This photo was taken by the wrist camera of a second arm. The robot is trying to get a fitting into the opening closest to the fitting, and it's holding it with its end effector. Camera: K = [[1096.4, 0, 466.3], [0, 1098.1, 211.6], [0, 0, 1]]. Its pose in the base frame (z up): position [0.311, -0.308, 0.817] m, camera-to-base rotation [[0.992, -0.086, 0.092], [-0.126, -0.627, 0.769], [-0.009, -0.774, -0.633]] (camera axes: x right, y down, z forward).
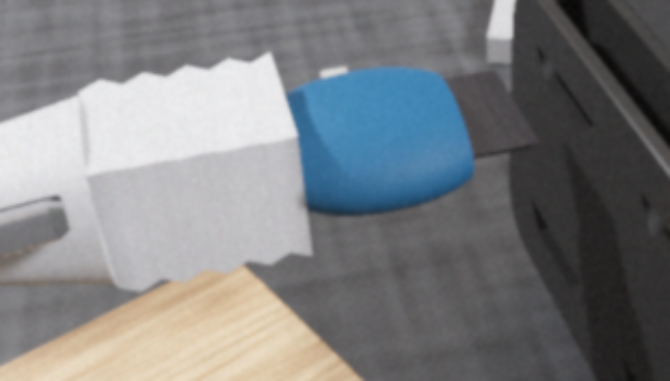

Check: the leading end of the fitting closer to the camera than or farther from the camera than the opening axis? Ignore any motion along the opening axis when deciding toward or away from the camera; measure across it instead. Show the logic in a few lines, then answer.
Tip at [516, 112], opening at [562, 94]
Gap along the axis ≈ 9.6 mm
Pushed straight in, it lands at [569, 102]
Its miss has a component of 4.8 px closer to the camera
Scale that way ≈ 1.9 px/mm
Offset = 4.8 / 1.9 = 2.5 mm
So: closer
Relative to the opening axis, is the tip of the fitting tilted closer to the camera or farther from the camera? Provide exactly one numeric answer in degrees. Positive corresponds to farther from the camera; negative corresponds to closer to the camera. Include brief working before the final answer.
If it were straight, the fitting would be seen about 73° from end-on
It's seen about 73° from end-on
Its tail end leans 73 - 73 = 0°
So: 0
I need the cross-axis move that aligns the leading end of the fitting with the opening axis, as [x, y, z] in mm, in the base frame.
[-0.5, 2.9, -0.2]
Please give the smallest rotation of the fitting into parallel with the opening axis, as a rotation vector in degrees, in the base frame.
[0, 0, 0]
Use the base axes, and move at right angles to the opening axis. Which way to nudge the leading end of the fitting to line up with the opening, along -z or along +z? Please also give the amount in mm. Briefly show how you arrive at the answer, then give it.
Move down in the image ≈ -1.6 mm, along [0.10, -0.57, -0.81]
Move farther from the camera ≈ 2.5 mm, along [-0.14, 0.80, -0.58]
z: -1.6 × -0.81 + 2.5 × -0.58 = -0.2 mm
So: -z, 0.2 mm
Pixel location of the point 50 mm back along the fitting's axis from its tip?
[222, 166]
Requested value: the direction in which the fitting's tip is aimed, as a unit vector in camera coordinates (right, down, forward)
[0.95, -0.19, 0.23]
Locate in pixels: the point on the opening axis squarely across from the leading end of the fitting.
[510, 103]
